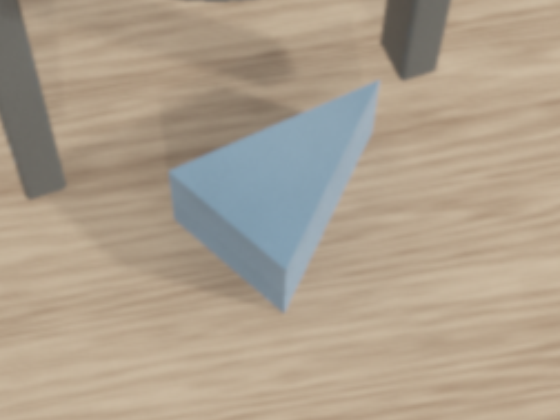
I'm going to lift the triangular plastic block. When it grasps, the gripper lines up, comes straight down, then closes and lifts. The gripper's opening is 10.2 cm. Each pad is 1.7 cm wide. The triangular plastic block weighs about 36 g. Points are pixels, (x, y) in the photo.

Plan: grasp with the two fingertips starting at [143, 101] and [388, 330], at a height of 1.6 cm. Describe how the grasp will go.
It's held firmly, and lifts cleanly.
